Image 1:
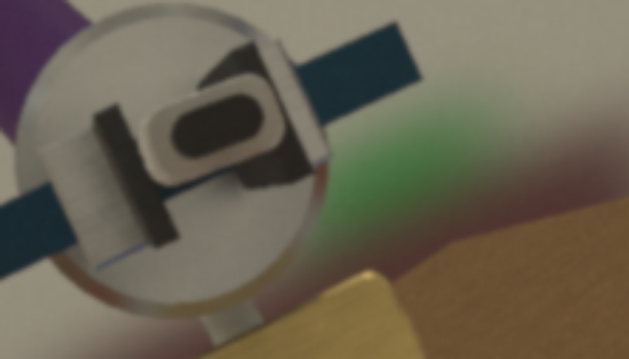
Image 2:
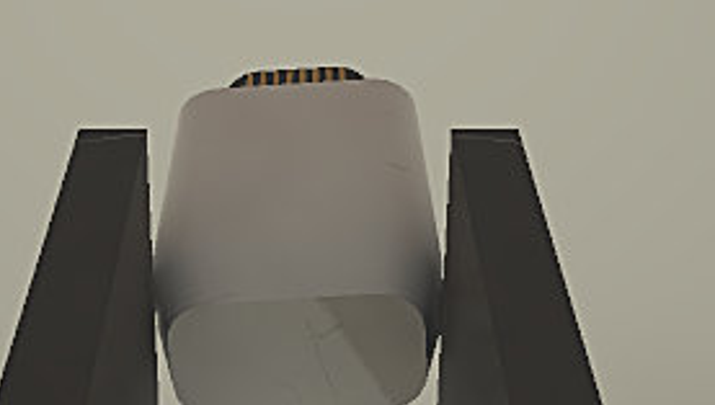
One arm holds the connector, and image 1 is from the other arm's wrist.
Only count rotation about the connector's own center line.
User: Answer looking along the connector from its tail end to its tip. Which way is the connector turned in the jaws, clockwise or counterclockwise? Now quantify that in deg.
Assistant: 4 deg counterclockwise
